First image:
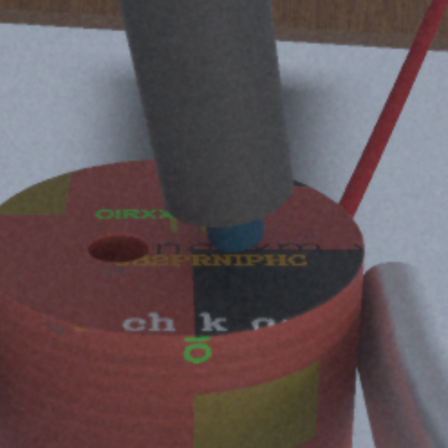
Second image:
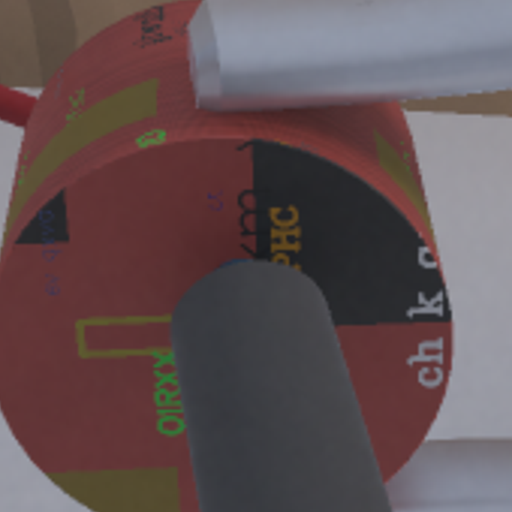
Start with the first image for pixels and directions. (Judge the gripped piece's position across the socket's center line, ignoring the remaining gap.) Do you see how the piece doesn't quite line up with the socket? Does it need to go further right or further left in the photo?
It needs to go further left.
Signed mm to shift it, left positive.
14.1 mm
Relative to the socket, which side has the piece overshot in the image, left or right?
Right
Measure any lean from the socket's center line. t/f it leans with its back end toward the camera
true
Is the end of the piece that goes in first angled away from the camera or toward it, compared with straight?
away
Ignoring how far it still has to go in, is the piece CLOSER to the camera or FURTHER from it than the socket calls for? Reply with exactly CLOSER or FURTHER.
FURTHER
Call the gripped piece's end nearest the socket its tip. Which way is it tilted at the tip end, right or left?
right
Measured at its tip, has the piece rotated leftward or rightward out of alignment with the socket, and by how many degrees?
Rightward, 10°
